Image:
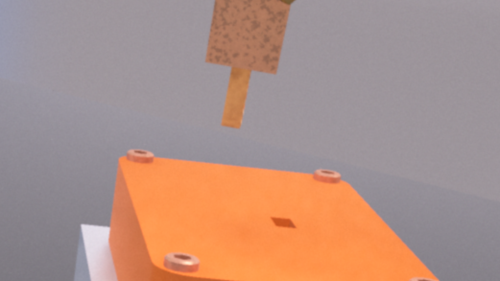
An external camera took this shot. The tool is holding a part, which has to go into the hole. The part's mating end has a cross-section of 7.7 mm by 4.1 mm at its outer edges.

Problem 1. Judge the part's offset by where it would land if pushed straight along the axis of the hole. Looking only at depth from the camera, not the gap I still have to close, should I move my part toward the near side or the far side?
Toward the far side.
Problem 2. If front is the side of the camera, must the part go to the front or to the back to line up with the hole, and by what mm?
To the back, 9.0 mm.
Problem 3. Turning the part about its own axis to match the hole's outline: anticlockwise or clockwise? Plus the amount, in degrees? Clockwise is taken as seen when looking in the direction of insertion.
Anticlockwise, 11°
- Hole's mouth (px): (283, 222)
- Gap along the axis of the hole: 0.0216 m
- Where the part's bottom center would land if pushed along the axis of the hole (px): (216, 222)
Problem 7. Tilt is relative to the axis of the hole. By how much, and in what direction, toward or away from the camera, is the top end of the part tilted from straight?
5° away from the camera
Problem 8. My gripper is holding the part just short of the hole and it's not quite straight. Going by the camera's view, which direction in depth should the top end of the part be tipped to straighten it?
Toward the camera
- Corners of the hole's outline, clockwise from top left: (269, 216), (290, 218), (297, 228), (276, 226)
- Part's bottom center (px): (231, 125)
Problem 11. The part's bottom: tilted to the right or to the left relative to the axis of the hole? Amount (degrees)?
Left, 2°
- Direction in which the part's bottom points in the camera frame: [-0.16, 0.97, 0.20]
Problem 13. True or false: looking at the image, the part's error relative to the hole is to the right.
False
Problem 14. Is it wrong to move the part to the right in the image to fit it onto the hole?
No
